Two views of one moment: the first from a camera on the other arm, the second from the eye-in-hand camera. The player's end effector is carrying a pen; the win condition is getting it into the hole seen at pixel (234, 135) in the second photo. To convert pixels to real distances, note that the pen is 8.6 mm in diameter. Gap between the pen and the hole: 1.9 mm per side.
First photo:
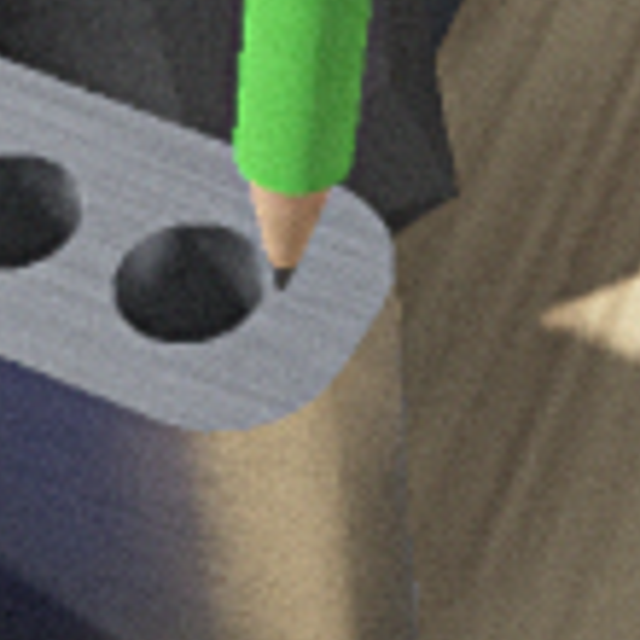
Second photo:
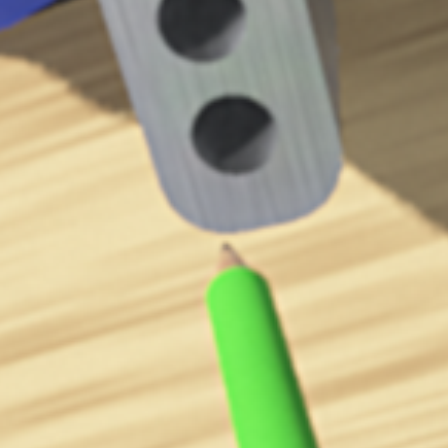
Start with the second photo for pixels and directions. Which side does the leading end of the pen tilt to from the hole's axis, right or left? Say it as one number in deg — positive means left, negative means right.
10

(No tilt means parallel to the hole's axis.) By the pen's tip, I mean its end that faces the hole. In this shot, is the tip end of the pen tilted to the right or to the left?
It's tilted to the left.

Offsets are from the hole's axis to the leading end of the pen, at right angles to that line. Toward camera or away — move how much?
11.9 mm toward the camera.

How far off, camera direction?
11.9 mm too far from the camera.
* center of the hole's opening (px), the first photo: [189, 282]
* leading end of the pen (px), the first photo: [281, 287]
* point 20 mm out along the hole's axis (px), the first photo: [166, 125]
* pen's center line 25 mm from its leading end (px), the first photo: [304, 44]
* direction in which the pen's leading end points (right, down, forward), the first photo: [-0.18, 0.78, 0.60]
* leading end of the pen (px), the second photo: [225, 244]
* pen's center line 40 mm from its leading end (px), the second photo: [269, 413]
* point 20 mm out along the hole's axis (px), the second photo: [225, 197]
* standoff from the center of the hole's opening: 10.3 mm
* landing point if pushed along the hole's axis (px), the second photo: [229, 211]
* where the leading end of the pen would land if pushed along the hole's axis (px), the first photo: [290, 364]

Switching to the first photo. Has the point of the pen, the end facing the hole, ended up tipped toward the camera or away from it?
Toward the camera

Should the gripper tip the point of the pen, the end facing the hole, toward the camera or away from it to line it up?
Away from it
